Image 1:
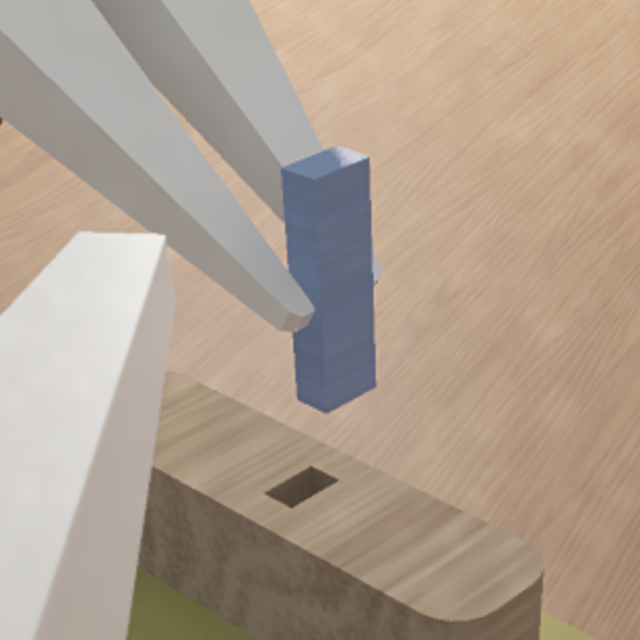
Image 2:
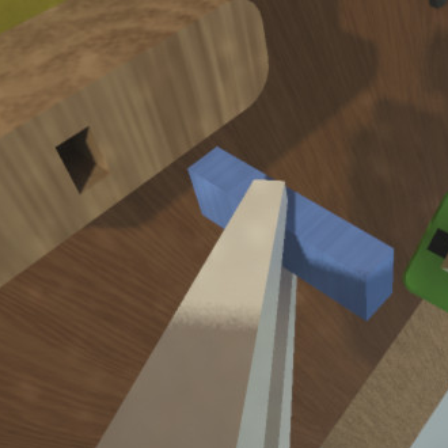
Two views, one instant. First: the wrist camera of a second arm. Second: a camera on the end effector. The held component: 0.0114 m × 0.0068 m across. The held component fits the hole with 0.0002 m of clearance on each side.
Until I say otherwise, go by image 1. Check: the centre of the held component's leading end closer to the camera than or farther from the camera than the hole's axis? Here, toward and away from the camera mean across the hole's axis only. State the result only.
Closer
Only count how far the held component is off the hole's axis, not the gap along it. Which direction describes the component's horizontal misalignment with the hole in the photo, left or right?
Right
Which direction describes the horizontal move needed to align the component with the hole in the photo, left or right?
Left
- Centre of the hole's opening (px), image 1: [301, 486]
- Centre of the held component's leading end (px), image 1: [336, 393]
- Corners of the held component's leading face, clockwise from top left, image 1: [296, 400], [346, 374], [376, 387], [326, 414]
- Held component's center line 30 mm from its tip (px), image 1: [328, 213]
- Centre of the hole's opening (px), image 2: [84, 161]
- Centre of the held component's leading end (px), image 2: [209, 181]
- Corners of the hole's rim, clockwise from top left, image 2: [54, 147], [89, 125], [111, 173], [80, 195]
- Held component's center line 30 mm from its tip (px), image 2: [341, 262]
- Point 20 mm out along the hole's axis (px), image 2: [156, 209]
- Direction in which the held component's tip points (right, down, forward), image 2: [-0.79, -0.47, 0.41]
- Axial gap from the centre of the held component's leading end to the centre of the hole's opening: 22.2 mm
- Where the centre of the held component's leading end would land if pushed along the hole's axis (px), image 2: [129, 132]
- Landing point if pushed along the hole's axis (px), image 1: [342, 508]
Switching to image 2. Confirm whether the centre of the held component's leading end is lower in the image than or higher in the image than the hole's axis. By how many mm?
Higher, 9.0 mm
